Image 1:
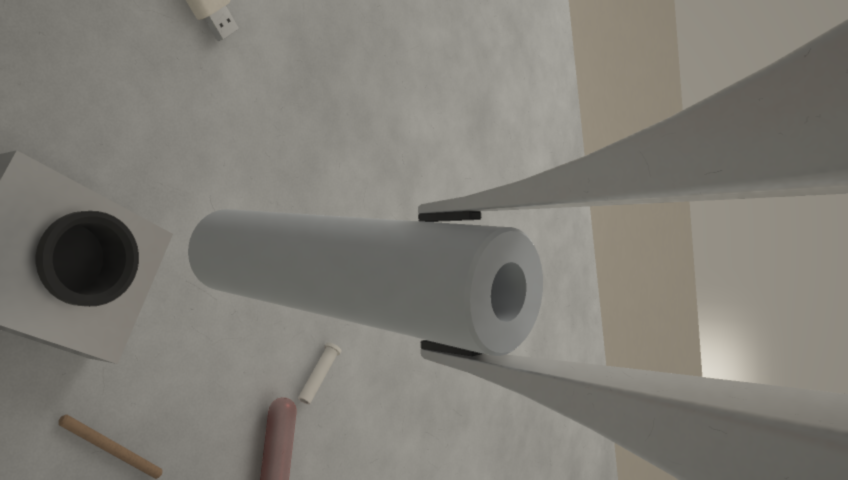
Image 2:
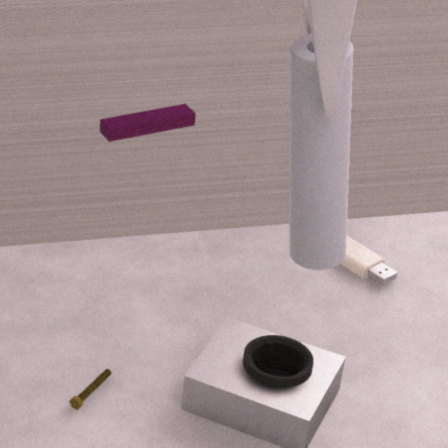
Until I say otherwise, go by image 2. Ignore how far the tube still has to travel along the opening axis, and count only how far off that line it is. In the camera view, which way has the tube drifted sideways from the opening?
To the right
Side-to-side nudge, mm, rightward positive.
-10 mm
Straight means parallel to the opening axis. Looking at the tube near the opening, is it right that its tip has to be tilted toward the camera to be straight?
Yes
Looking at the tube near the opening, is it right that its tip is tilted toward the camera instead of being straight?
No
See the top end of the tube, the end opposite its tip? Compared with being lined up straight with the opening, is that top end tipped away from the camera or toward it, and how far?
Toward the camera, 6 degrees.
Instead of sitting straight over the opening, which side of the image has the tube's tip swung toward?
Right
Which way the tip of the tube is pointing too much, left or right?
It points too much to the right.
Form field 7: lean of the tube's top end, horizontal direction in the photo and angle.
Left, 6°
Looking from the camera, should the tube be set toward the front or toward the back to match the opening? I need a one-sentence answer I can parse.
It should be set toward the front.
